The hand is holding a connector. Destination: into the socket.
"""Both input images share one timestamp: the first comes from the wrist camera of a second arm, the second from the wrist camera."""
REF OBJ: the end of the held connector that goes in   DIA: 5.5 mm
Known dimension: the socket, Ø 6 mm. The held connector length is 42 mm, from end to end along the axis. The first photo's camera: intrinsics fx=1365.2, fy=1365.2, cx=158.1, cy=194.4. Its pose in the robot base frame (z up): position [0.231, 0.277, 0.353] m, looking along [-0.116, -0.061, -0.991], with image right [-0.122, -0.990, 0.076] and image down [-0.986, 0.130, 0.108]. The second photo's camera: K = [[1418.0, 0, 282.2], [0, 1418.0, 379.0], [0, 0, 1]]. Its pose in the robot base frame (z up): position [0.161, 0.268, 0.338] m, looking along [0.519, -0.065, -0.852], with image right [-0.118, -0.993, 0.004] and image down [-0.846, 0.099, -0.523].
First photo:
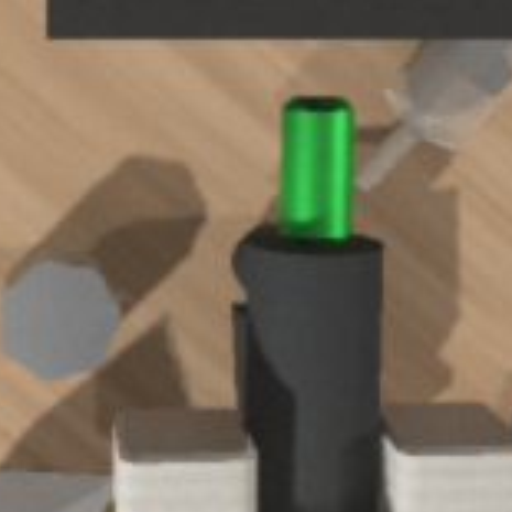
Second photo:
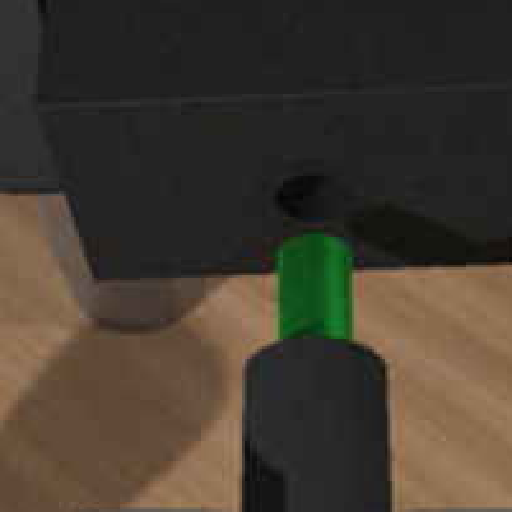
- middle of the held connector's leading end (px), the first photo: (317, 97)
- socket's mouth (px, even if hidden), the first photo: (318, 34)
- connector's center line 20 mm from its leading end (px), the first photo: (312, 358)
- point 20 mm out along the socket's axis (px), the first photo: (313, 297)
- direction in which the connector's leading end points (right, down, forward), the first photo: [0.00, -0.99, -0.15]
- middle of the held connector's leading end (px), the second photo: (314, 246)
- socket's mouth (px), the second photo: (313, 198)
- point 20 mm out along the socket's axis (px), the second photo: (316, 428)
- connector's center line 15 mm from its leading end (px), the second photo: (315, 422)
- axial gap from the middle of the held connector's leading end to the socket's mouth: 4.7 mm
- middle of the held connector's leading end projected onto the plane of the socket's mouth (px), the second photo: (313, 196)
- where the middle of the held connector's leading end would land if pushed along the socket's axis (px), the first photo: (319, 34)
